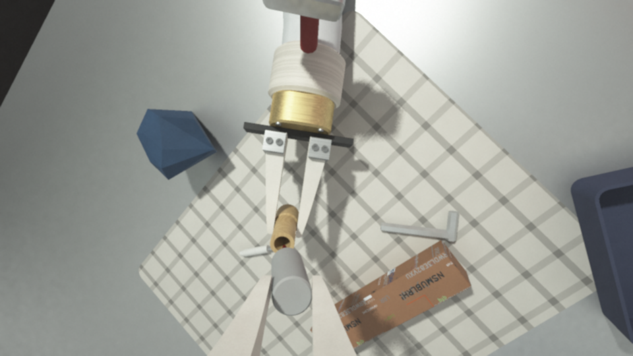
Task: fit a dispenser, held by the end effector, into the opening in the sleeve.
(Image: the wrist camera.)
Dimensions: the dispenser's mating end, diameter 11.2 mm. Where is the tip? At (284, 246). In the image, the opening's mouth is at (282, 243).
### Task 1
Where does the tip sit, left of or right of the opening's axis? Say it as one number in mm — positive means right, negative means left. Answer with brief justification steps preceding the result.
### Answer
Tip at (284, 246), opening at (282, 243)
Gap along the axis ≈ 2.7 mm
Pushed straight in, it lands at (284, 244)
Its miss has a component of 2.4 px right
Scale that way ≈ 1.34 px/mm
Offset = 2.4 / 1.34 = 1.8 mm
=> 1.8
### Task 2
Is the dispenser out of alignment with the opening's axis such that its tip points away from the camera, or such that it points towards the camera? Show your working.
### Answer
Tip at (284, 246)
50 mm back along its center line: (288, 270)
If it were straight, that would be at (277, 284)
The difference has a component of 14.6 px towards the camera
At about 1.54 px/mm, that's 14.6 / 1.54 = 9.5 mm
Its rear end leans asin(9.5 / 50) = 11° that way, so its tip points away from the camera
=> away
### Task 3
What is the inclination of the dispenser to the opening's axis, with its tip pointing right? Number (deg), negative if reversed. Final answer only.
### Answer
-5
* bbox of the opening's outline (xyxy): [273, 236, 290, 251]
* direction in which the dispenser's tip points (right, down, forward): [-0.15, -0.07, 0.99]
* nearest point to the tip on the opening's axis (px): (281, 245)
